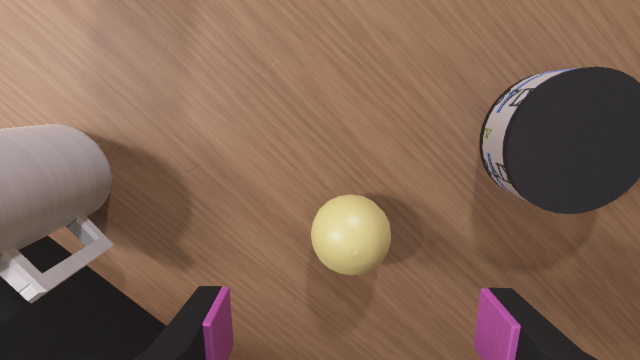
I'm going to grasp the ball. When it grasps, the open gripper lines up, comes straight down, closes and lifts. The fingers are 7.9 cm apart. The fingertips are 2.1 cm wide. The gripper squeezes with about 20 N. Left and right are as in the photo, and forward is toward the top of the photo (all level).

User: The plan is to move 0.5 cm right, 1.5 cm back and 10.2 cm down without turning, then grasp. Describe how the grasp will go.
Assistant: It's held firmly, and lifts cleanly.

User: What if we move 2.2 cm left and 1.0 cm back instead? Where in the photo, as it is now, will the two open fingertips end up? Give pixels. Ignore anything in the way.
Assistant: [167, 341] and [405, 343]

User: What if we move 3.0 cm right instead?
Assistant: [325, 316] and [570, 318]

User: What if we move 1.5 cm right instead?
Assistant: [279, 316] and [524, 317]

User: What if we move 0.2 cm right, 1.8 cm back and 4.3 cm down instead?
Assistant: [263, 290] and [433, 291]
